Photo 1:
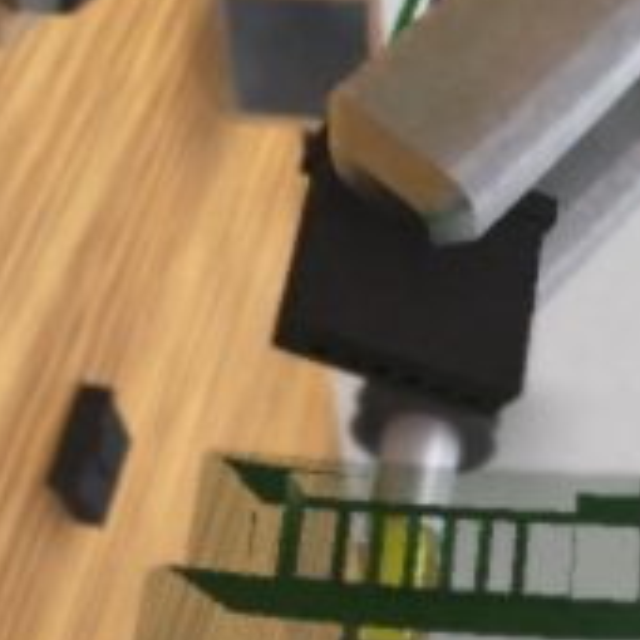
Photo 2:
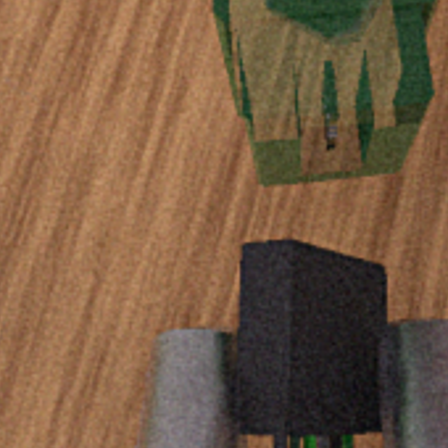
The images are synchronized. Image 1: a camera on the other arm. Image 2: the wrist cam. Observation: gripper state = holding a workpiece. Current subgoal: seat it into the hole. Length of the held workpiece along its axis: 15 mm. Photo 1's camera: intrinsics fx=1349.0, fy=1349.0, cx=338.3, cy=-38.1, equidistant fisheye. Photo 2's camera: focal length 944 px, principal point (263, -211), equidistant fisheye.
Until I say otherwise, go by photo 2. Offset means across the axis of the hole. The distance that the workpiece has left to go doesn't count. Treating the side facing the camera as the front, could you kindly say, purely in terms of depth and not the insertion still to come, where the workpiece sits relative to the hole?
Behind it
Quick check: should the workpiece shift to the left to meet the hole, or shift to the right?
It should shift to the right.
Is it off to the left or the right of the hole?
left
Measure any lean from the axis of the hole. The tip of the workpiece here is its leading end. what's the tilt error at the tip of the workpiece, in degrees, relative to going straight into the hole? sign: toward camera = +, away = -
-2.6°
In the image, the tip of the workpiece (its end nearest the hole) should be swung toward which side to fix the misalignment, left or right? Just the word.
left
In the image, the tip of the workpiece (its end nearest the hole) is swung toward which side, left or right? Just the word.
right
